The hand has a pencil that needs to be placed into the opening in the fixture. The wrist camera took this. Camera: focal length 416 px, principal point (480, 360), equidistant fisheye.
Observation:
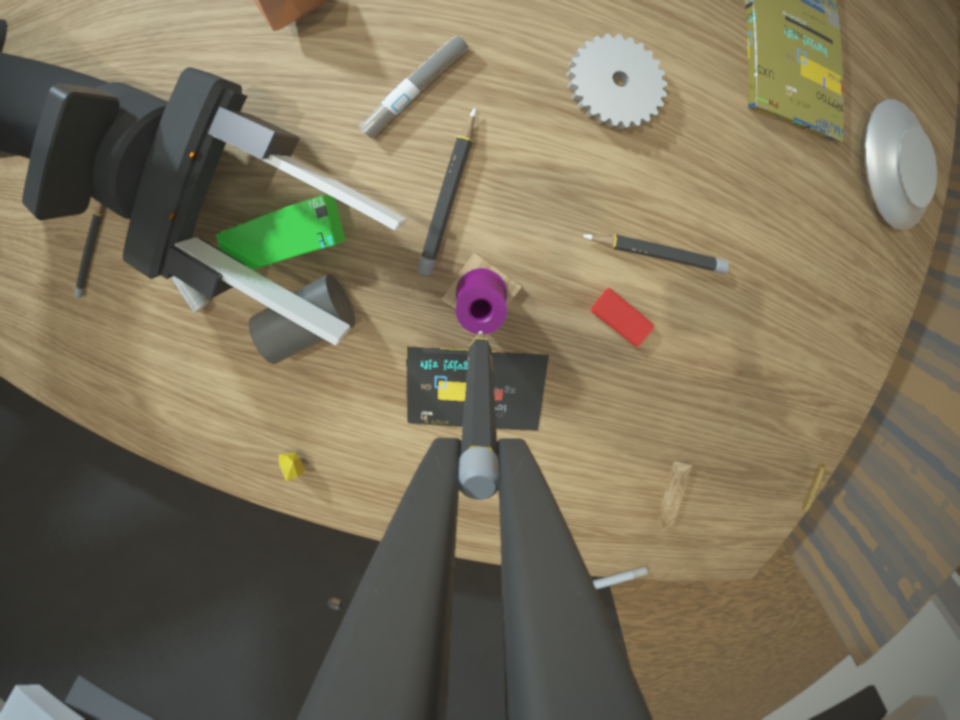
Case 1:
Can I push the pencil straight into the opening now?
Yes. It's lined up and straight, so slide it straight in.
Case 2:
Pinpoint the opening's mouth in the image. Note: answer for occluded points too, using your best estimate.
(481, 310)
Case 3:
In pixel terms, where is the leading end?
(480, 332)
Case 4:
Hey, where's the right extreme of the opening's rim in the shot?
(492, 310)
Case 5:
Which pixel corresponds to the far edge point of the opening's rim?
(481, 320)
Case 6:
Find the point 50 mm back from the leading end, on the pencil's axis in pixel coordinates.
(480, 388)
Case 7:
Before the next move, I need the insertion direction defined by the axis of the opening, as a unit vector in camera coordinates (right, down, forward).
[0.01, -0.39, 0.92]
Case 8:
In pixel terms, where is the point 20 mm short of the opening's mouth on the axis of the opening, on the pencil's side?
(481, 323)
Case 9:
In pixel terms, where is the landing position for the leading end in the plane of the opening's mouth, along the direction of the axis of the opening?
(480, 310)
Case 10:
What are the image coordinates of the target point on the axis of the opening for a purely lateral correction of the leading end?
(480, 332)
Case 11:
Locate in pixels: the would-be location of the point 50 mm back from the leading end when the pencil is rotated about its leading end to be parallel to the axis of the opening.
(480, 388)
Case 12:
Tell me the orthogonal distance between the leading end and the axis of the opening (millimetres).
0.2 mm
